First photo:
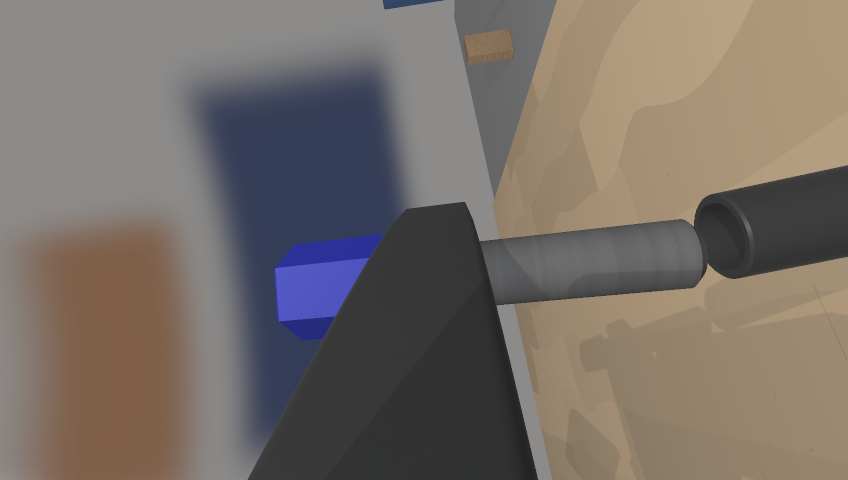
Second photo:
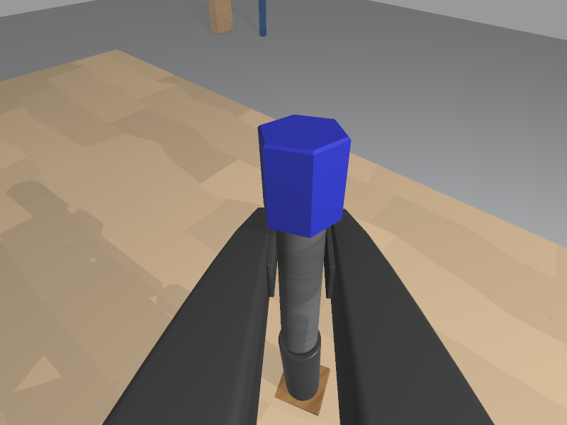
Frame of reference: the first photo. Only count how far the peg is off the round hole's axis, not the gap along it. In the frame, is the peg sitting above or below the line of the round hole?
Below
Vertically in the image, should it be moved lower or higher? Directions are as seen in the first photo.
Higher
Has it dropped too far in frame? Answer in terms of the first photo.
Yes
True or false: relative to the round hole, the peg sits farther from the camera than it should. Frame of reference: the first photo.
False
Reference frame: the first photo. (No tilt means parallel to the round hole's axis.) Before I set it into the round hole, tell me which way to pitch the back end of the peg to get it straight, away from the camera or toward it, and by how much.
Toward the camera by 3°
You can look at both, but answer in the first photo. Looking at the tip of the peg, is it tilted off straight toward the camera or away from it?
Toward
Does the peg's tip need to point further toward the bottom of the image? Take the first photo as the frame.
No
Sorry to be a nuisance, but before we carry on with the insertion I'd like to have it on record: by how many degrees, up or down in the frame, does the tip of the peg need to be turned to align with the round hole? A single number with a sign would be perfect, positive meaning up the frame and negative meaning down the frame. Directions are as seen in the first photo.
+6°
